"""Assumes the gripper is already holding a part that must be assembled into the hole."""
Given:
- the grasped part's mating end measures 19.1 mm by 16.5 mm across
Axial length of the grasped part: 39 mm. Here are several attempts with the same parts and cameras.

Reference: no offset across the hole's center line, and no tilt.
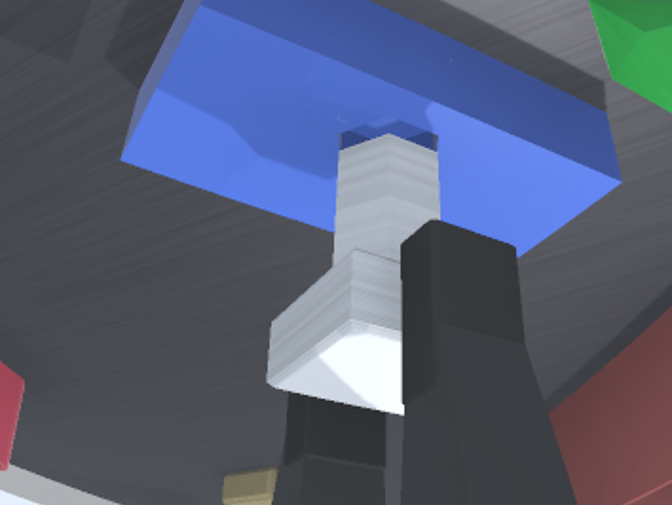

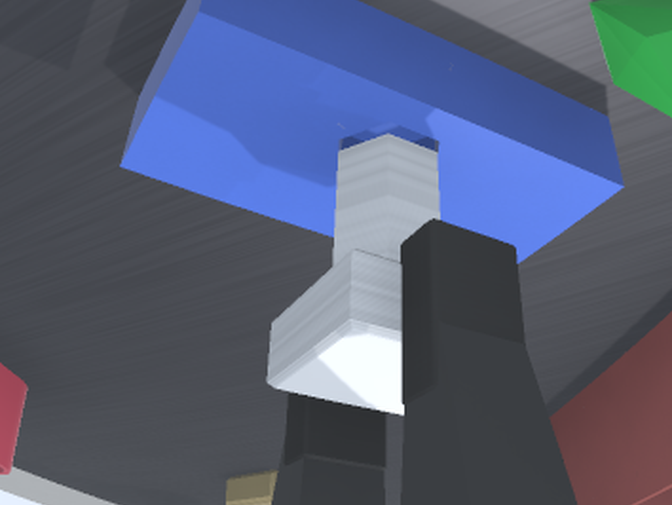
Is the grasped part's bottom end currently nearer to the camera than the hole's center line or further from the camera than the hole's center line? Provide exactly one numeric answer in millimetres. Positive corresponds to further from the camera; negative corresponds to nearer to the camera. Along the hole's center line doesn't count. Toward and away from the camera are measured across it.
0

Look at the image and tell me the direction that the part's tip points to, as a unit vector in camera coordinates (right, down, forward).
[0.00, -0.77, 0.64]

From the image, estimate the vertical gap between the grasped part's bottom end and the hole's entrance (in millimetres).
2

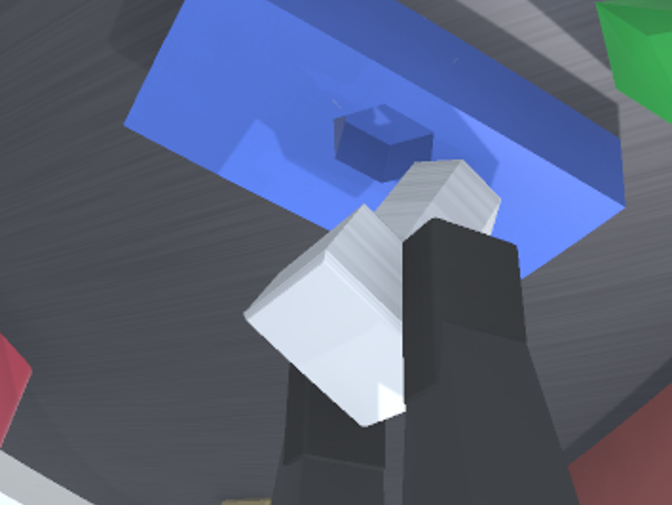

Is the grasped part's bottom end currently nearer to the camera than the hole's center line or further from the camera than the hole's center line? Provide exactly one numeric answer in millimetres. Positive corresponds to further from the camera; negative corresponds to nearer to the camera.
7

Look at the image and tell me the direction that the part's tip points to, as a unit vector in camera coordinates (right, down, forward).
[0.45, -0.51, 0.73]

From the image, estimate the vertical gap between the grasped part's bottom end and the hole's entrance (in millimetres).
4

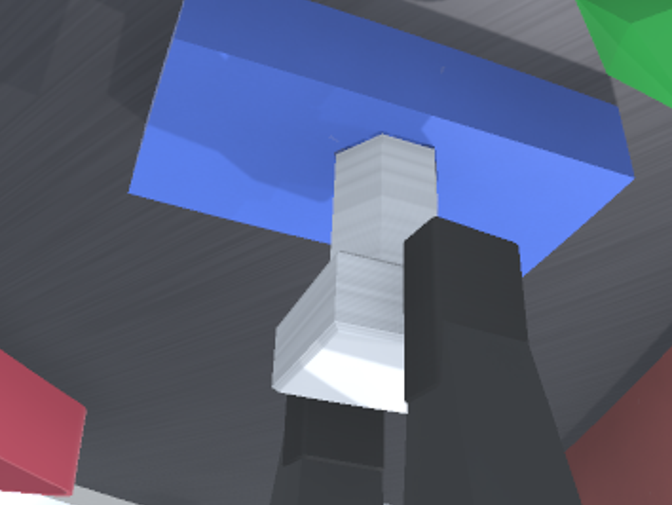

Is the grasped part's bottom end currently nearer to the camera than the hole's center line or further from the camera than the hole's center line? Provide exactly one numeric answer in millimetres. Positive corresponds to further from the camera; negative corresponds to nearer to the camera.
0

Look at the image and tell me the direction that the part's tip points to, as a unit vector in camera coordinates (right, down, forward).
[0.00, -0.77, 0.64]

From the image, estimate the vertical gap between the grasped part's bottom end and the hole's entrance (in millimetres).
1

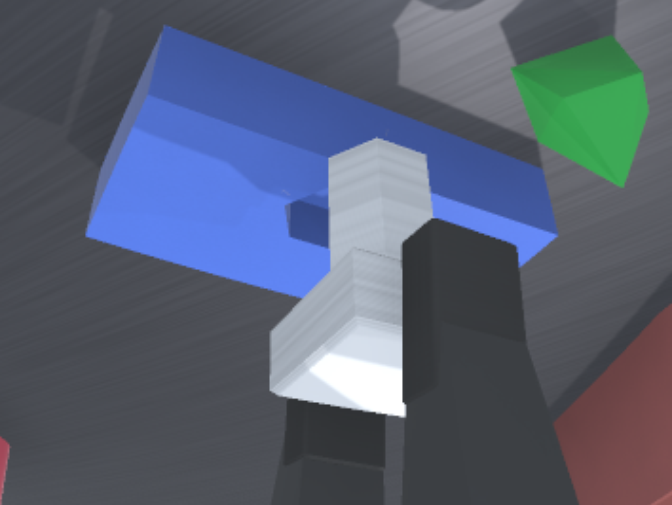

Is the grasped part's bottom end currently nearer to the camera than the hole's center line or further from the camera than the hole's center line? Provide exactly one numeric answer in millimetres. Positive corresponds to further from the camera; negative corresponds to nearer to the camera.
-13

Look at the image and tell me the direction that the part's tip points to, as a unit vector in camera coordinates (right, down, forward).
[-0.07, -0.74, 0.66]

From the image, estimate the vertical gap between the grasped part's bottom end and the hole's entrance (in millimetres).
0

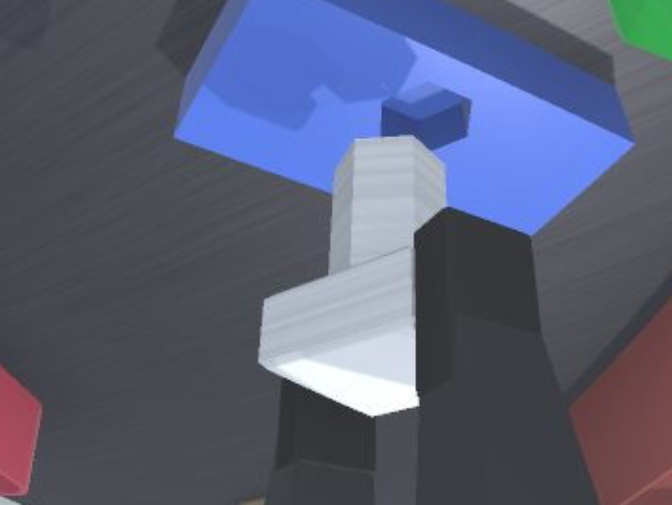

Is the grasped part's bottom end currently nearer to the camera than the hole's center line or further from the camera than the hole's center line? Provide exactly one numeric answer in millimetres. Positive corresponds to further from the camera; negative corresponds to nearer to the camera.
-6

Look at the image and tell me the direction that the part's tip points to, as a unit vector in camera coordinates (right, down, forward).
[0.00, -0.77, 0.64]

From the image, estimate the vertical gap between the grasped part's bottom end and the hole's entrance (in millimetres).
17

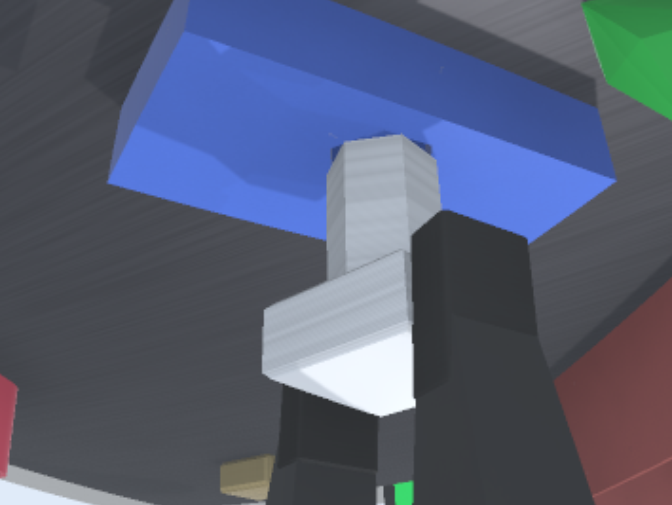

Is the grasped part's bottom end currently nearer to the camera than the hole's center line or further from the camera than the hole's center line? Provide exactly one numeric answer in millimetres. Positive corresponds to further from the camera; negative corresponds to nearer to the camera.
0

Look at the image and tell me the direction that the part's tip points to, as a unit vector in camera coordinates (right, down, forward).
[-0.05, -0.78, 0.62]

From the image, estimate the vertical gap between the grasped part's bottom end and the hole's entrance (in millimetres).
1

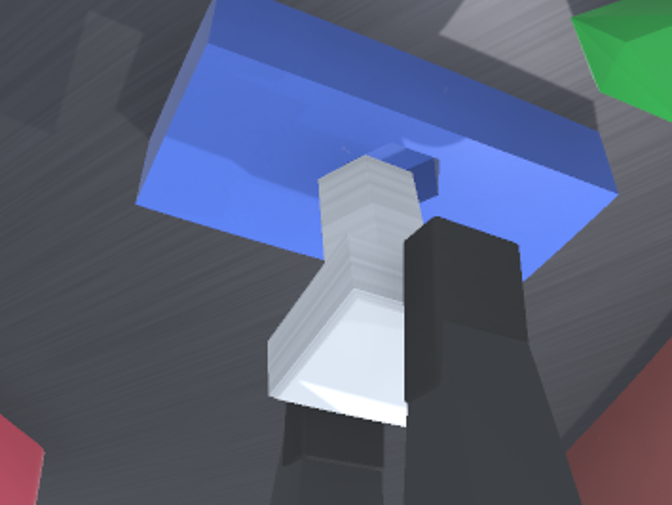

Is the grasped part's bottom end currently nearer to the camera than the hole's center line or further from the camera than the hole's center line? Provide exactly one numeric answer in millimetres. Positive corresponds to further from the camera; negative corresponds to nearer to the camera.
-1

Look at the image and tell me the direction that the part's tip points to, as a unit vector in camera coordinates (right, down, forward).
[-0.12, -0.61, 0.79]

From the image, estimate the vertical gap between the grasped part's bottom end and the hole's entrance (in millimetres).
4
